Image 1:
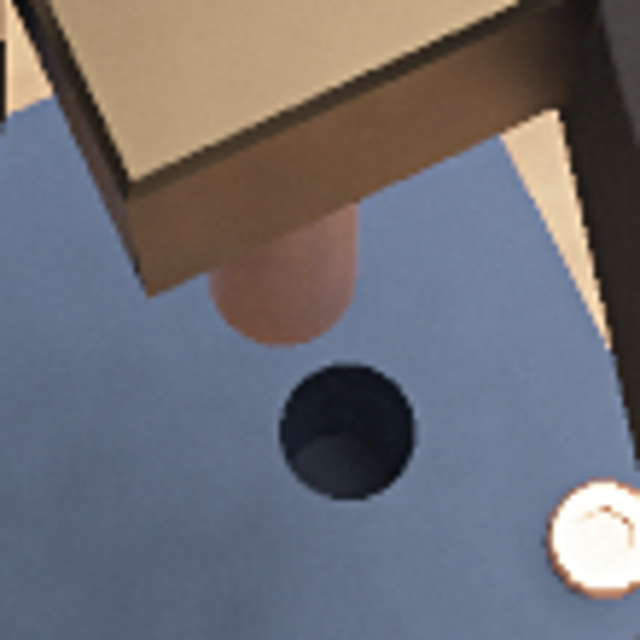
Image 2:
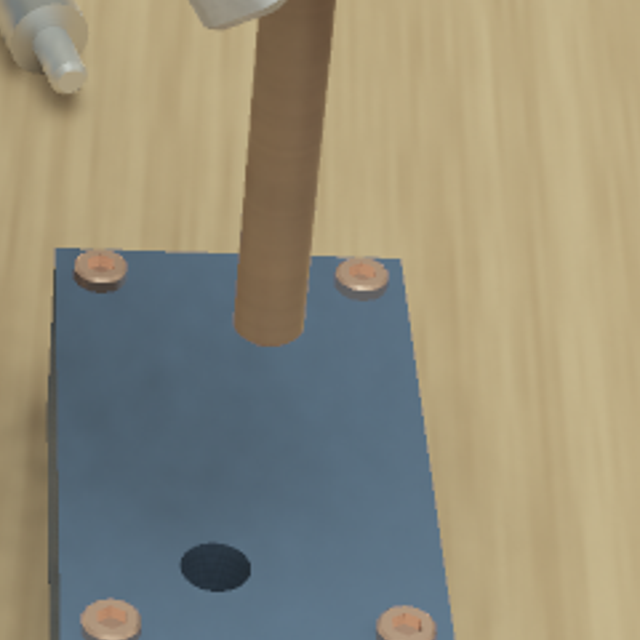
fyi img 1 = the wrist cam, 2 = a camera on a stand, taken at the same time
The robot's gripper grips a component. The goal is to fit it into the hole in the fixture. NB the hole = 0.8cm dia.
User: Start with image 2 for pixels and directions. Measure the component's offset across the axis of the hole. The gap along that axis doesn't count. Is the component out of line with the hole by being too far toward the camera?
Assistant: No
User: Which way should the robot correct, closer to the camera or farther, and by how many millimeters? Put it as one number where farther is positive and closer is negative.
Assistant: -3.0 mm
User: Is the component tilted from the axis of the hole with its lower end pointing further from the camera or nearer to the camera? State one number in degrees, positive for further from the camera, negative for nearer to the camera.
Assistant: -1
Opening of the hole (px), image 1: [347, 431]
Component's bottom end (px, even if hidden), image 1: [282, 275]
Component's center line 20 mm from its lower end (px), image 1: [276, 181]
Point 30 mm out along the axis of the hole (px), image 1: [356, 319]
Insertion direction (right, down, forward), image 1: [0.00, 0.39, 0.92]
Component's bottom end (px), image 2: [267, 331]
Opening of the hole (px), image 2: [215, 567]
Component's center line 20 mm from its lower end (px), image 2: [282, 173]
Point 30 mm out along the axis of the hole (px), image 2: [237, 358]
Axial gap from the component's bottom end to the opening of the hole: 31.7 mm
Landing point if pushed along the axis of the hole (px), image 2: [243, 552]
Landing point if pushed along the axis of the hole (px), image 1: [283, 400]
